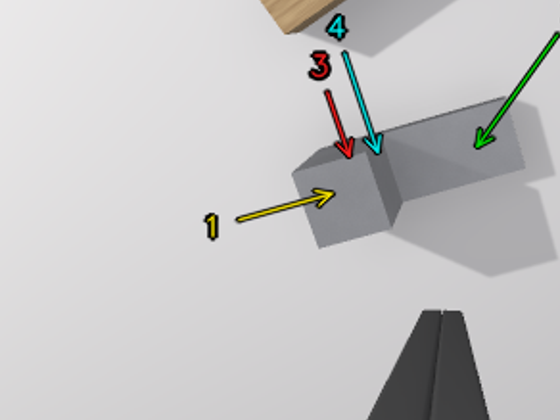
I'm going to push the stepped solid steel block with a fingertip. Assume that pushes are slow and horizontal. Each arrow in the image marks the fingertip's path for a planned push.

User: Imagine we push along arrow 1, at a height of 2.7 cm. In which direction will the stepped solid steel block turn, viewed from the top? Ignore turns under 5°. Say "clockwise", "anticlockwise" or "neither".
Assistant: neither
